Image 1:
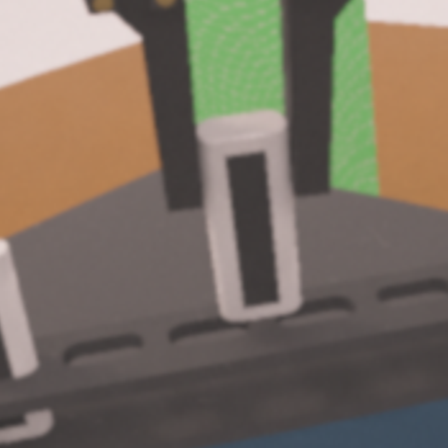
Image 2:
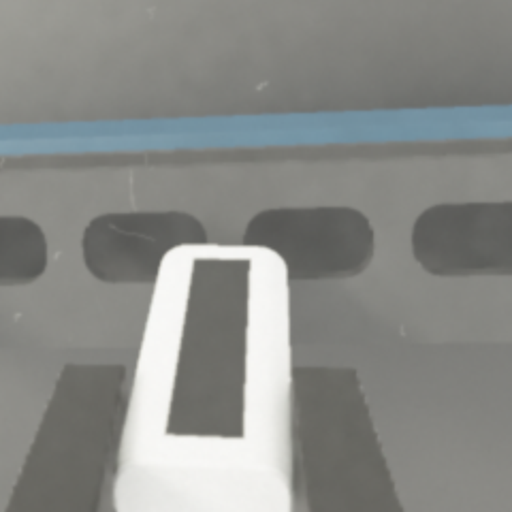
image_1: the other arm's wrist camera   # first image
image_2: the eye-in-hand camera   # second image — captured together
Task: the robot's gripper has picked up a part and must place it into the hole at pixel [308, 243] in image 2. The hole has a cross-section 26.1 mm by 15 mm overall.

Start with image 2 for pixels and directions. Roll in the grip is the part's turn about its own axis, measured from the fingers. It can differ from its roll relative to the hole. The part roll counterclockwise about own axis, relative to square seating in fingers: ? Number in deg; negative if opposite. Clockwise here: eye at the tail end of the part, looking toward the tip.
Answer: 0.0
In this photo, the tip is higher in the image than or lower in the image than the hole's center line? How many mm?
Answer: Lower, 5 mm
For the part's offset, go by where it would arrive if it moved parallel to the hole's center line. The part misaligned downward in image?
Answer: Yes
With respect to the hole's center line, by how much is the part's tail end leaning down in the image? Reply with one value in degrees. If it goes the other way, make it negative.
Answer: 12.8
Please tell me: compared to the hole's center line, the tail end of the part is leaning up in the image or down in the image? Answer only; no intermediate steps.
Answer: Down
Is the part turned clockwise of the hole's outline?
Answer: Yes.
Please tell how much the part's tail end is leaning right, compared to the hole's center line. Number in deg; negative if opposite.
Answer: -0.2
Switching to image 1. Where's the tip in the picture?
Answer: (260, 304)
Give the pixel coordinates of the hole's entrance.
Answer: (314, 310)
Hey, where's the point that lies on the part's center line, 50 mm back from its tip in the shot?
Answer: (244, 164)
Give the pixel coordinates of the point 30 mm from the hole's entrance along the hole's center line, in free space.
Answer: (305, 222)
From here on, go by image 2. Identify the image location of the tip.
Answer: (223, 275)
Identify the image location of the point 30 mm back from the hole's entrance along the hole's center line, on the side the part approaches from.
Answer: (317, 287)
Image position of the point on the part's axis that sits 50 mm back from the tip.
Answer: (207, 442)
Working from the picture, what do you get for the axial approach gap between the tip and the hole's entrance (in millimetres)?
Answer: 8 mm
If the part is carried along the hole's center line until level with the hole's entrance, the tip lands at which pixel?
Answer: (225, 265)
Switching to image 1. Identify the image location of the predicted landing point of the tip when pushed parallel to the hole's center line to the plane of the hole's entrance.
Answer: (263, 326)
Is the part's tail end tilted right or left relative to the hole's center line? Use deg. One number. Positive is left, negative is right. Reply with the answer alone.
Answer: -1.0
